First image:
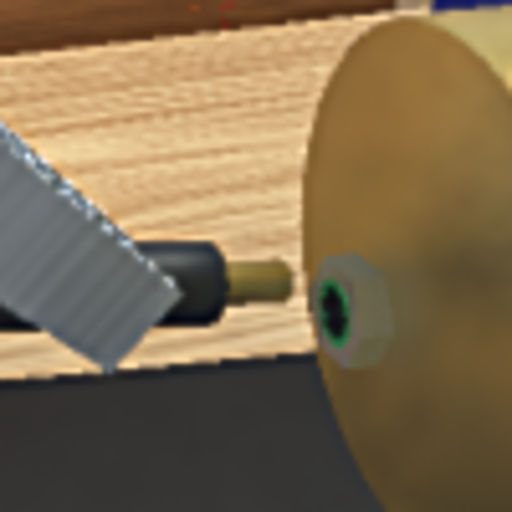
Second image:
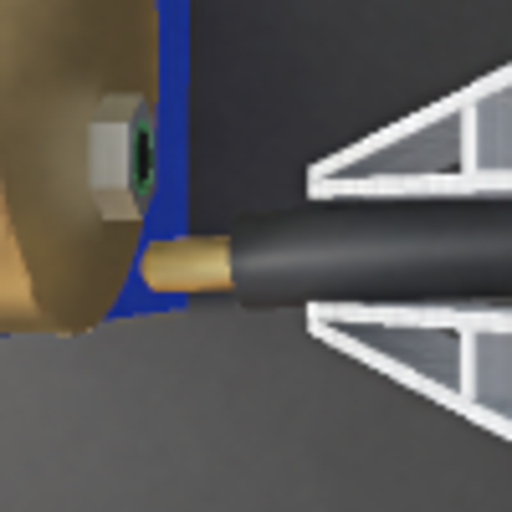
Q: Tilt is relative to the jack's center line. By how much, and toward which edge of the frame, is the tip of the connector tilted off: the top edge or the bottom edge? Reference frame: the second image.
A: 4° toward the bottom edge
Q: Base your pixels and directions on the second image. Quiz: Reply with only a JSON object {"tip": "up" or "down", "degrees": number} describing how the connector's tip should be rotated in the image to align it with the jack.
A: {"tip": "up", "degrees": 4}
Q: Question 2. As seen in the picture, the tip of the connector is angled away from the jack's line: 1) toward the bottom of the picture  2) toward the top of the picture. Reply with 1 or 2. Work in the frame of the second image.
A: 1
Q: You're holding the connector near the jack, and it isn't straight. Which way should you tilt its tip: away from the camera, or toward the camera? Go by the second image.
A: toward
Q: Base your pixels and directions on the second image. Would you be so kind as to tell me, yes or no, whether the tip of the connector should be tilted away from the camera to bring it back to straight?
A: No
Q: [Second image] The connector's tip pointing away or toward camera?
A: away
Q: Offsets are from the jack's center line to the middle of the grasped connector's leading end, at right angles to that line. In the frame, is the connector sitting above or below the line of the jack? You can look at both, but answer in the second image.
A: Below
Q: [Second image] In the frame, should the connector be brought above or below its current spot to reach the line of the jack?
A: Above
